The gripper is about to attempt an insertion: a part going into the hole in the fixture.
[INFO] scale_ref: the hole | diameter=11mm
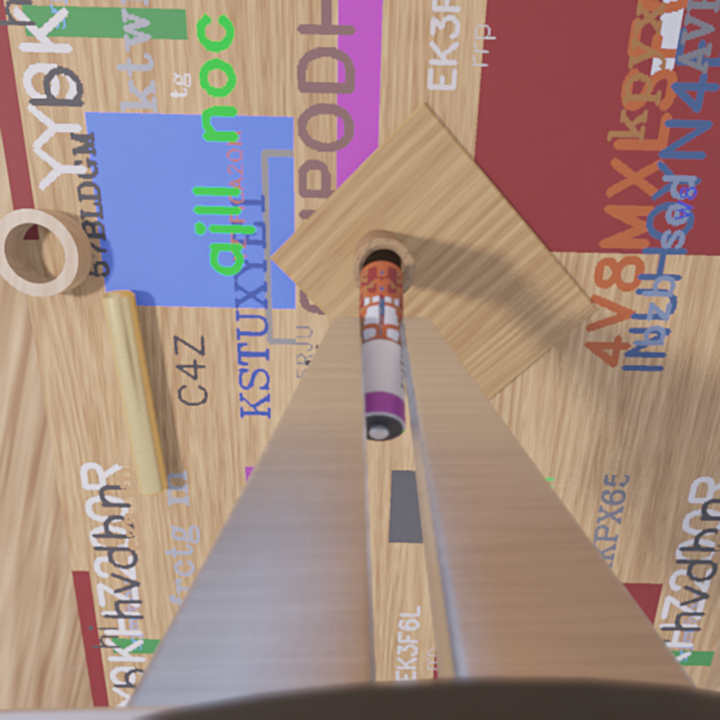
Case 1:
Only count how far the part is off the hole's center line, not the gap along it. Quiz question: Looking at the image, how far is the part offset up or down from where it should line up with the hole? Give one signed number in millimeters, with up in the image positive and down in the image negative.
-0.7 mm
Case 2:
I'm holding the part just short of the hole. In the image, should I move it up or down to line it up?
up
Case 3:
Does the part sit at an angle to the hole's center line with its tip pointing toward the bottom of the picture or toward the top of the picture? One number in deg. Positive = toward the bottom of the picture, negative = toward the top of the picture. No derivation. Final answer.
-34
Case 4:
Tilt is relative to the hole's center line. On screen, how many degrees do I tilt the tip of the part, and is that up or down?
34°, down
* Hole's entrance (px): (383, 270)
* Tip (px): (381, 276)
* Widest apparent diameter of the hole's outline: 43 px
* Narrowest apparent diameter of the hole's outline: 42 px
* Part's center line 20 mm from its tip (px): (380, 337)
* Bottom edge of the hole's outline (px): (383, 291)
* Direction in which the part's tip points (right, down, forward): [0.04, -0.77, 0.63]
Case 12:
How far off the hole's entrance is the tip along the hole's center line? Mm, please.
Unclear from nearly end-on: roughly 0 to 9 mm. A look from the side would help.
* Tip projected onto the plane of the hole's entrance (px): (380, 273)
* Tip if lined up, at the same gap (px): (384, 273)
